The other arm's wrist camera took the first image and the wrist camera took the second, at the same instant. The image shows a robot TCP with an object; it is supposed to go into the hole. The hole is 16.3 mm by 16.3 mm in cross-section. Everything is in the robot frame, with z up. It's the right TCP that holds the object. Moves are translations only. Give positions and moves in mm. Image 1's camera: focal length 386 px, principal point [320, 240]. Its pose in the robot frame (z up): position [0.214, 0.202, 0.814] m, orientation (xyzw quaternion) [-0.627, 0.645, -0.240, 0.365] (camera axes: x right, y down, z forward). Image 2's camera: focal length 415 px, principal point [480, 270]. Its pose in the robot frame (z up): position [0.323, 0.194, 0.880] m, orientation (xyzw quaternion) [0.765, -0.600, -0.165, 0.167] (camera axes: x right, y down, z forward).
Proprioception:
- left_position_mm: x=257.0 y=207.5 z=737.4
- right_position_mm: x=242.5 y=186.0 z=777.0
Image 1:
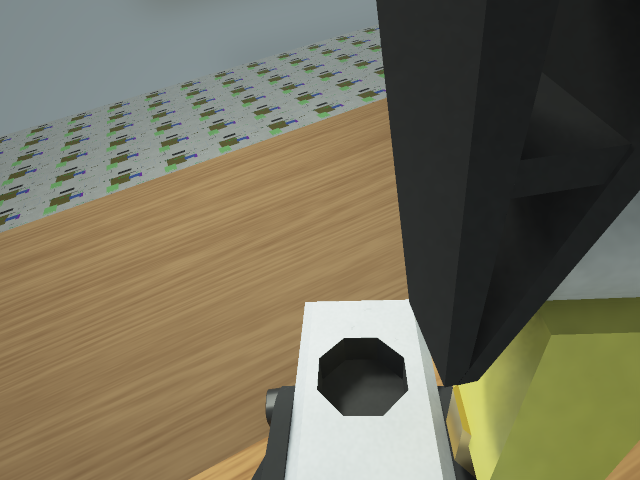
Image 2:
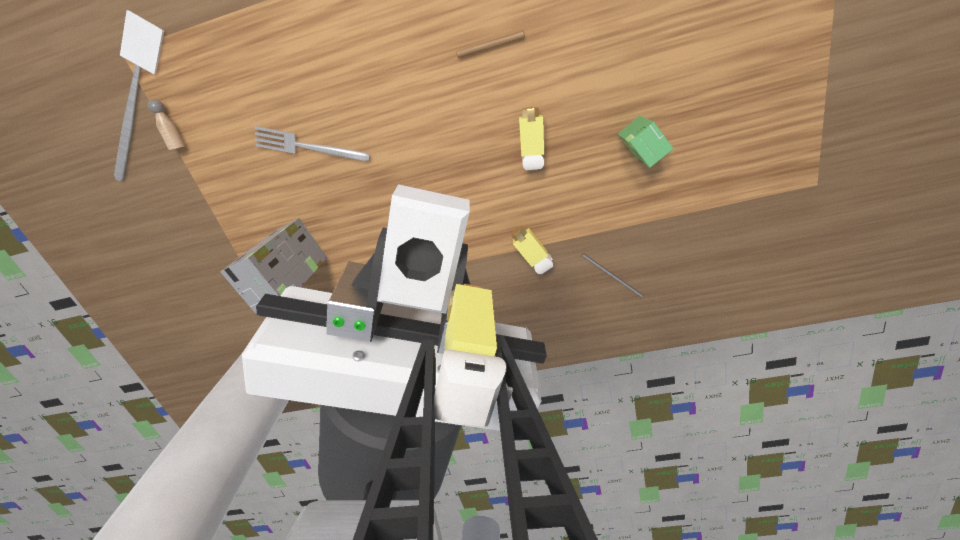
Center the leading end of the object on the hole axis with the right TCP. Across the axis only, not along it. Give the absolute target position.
x=255.0 y=206.4 z=778.2
